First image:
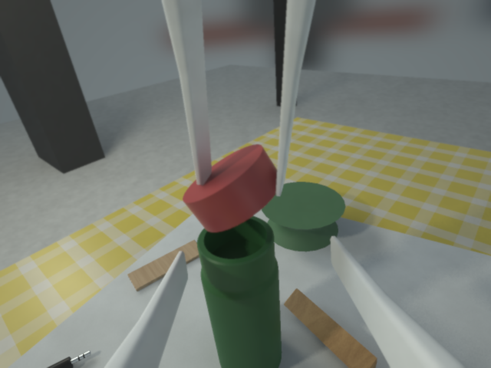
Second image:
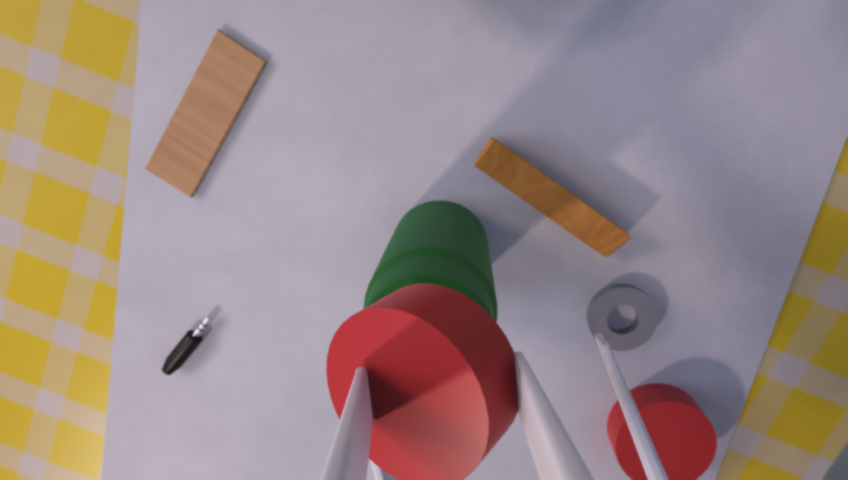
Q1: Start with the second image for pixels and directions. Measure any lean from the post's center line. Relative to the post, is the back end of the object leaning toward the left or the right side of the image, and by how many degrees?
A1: Toward the left side, 28 degrees
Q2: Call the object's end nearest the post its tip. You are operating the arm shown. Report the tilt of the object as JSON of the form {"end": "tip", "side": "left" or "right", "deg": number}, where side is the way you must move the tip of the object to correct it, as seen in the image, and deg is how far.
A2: {"end": "tip", "side": "left", "deg": 28}
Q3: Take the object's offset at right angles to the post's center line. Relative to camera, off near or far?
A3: Near
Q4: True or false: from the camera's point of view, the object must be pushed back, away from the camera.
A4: True
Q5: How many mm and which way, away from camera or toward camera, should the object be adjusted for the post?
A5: 3 mm away from the camera.
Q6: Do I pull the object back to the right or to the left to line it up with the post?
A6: left
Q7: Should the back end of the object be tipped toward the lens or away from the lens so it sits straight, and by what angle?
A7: Toward the lens, 7°
